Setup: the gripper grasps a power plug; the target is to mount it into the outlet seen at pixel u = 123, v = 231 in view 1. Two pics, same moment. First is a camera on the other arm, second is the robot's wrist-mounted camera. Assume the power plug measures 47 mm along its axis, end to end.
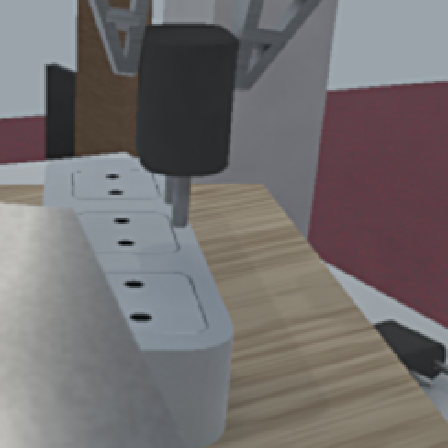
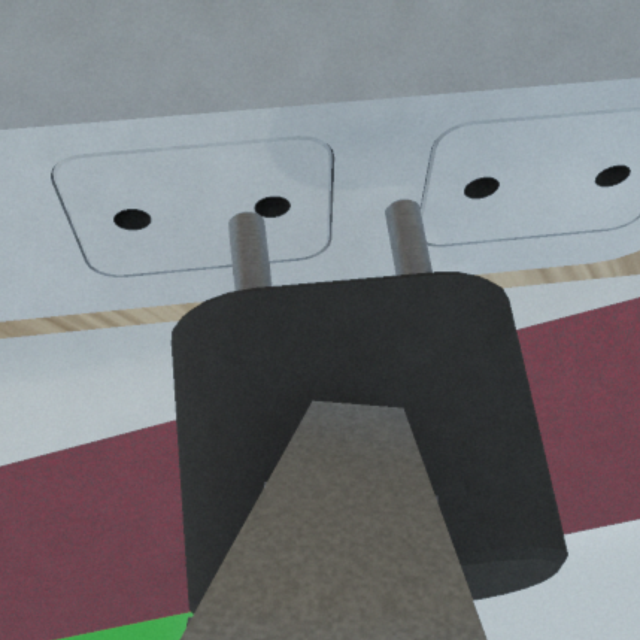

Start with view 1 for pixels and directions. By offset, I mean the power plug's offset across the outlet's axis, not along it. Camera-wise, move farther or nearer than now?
Farther

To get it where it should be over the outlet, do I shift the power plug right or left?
left

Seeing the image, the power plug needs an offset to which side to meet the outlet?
The left

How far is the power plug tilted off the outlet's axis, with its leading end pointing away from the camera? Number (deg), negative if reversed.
0

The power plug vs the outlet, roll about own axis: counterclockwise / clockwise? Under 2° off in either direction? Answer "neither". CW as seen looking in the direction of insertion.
neither

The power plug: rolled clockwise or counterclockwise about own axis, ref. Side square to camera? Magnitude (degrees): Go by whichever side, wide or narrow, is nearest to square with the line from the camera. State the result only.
7° counterclockwise
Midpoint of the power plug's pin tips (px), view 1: [175, 214]
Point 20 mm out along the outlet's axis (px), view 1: [126, 163]
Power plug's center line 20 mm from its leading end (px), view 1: [180, 139]
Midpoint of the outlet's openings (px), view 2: [203, 213]
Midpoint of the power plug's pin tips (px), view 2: [324, 213]
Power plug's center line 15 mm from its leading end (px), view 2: [340, 322]
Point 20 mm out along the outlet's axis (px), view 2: [214, 343]
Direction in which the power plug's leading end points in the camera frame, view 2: [-0.13, -0.91, 0.39]
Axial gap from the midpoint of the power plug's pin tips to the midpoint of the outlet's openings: 10 mm
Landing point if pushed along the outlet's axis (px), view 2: [314, 145]
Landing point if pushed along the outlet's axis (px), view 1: [173, 250]

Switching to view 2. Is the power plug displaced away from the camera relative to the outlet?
No

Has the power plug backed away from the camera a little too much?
No
